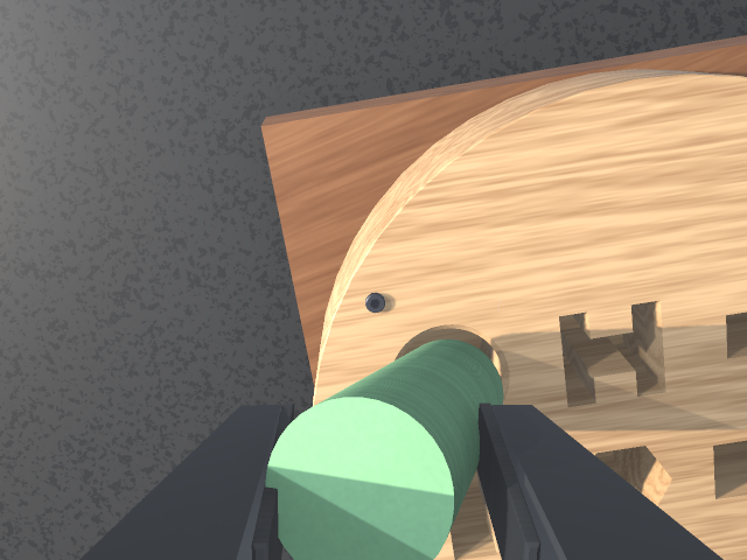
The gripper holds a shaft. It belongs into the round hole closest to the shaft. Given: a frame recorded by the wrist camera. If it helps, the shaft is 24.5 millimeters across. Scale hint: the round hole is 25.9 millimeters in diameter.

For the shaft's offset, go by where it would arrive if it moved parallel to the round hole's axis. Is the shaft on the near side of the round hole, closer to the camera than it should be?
Yes
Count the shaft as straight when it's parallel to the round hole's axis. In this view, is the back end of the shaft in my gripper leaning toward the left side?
Yes
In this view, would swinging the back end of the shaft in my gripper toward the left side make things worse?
Yes
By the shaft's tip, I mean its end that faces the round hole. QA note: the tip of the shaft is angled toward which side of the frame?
Right
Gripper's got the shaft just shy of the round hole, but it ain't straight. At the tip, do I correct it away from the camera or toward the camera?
Toward
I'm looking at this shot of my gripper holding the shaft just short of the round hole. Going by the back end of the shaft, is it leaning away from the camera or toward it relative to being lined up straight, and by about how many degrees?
Toward the camera, 19°
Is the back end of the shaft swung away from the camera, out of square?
No
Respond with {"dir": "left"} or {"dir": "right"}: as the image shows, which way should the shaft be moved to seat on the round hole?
{"dir": "right"}
